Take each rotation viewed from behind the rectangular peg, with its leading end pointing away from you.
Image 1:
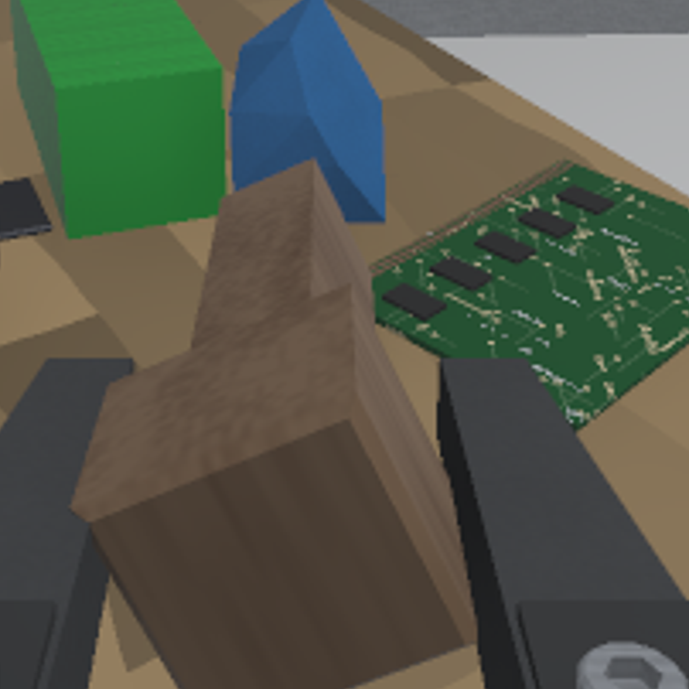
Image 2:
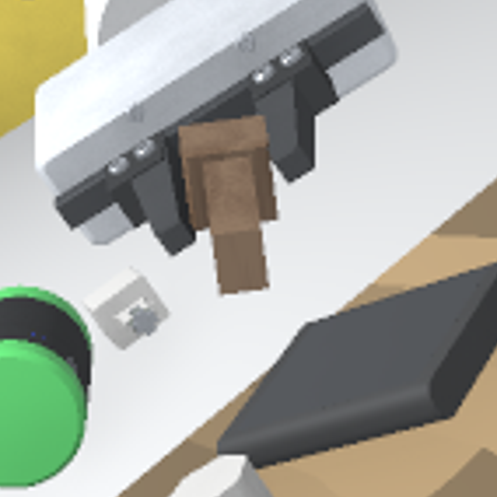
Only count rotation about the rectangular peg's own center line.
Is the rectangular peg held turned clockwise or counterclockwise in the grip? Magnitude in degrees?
Counterclockwise, 25 deg

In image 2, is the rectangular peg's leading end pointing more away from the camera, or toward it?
Toward

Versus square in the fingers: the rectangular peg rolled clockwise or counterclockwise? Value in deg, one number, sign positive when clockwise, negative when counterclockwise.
-25
